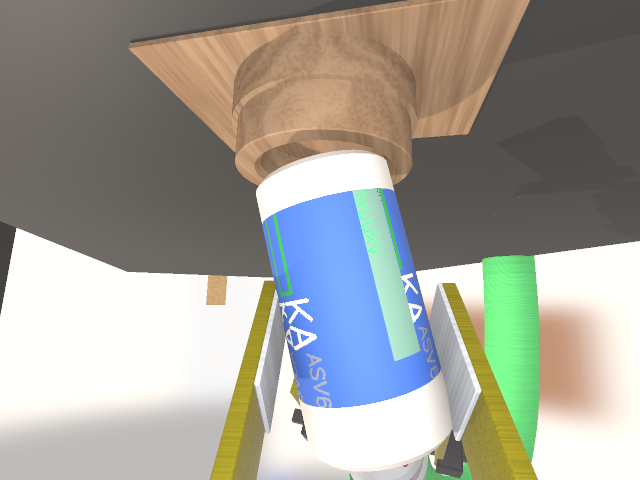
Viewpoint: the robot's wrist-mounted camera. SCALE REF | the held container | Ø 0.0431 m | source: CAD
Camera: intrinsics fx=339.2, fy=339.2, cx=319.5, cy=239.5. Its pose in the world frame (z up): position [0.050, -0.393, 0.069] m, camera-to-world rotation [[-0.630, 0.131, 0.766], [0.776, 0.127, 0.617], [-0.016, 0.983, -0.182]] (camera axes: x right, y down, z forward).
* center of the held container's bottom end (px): [320, 176]
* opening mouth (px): [323, 172]
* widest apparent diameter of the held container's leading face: 121 px
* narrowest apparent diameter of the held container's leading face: 37 px
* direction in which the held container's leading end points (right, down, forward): [-0.22, -0.97, 0.12]
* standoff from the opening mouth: 5 mm
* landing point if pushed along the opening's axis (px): [320, 161]
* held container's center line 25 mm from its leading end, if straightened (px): [319, 252]
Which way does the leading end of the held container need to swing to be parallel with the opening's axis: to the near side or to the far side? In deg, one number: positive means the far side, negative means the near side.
3.3
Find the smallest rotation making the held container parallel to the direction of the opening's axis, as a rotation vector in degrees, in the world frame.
[13, 6, 0]
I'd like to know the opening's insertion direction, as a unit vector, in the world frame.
[0.00, 0.00, -1.00]
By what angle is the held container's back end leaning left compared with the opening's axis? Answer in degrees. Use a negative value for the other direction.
-13.9
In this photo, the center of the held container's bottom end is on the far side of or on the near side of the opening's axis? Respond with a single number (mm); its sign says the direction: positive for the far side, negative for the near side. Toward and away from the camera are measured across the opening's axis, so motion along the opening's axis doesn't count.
-9
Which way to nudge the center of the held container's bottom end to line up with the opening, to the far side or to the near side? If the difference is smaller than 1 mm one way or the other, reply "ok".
far side
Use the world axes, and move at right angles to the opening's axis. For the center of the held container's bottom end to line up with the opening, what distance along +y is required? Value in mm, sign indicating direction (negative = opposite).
7
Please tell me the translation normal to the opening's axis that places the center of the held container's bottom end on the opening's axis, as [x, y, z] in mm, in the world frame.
[6.5, 6.6, 0.0]
